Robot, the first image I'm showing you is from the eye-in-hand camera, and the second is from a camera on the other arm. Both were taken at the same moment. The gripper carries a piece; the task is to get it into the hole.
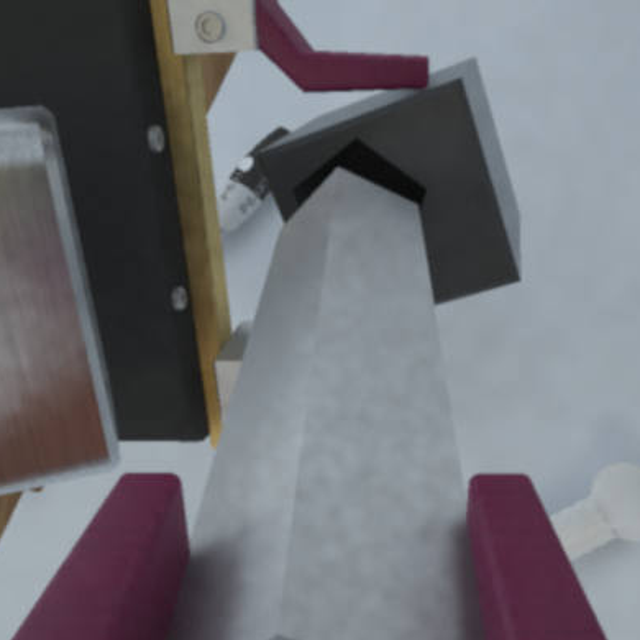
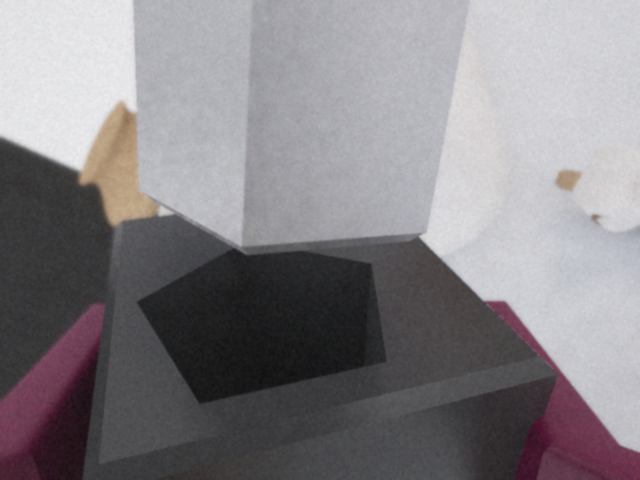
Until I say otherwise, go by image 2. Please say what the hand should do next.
Tilt the piece's tail end 6° left and 9° towards the camera, pivoting on its tip. Roll it 8° clockwise, as seen from its tail end. Shift the piece 2 mm left. Then guide it straight in.
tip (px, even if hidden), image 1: (352, 236)
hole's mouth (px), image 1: (359, 211)
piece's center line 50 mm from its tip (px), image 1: (345, 365)
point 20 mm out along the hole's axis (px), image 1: (339, 238)
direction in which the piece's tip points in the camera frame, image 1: [0.01, -0.52, 0.85]
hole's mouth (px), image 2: (269, 303)
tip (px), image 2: (287, 210)
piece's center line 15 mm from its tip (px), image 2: (300, 45)
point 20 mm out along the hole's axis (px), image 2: (260, 119)
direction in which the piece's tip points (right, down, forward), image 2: [-0.10, 0.93, 0.34]
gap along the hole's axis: 11 mm
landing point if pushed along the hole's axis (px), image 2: (289, 301)
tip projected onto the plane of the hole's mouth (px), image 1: (362, 222)
